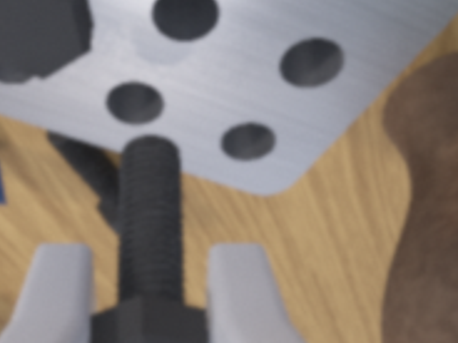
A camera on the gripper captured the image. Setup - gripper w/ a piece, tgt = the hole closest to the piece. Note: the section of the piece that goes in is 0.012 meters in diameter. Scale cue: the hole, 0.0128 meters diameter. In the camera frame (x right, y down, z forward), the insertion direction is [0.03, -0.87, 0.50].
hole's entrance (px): [135, 104]
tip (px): [150, 154]
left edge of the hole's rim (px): [105, 102]
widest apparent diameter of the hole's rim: 60 px
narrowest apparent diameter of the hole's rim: 44 px
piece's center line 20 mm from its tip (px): [150, 238]
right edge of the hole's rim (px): [164, 105]
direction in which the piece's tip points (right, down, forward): [0.00, -0.85, 0.52]
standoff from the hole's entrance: 19.0 mm
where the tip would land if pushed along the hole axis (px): [154, 84]
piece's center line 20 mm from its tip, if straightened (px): [147, 239]
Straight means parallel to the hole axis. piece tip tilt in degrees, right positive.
-2
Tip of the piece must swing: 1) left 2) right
2
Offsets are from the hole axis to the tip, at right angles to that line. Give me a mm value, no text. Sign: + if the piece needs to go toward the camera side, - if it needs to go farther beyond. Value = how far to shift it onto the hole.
-5.8
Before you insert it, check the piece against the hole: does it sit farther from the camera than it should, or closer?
Closer
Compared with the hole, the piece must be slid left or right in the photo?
Left
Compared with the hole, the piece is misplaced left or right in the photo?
Right
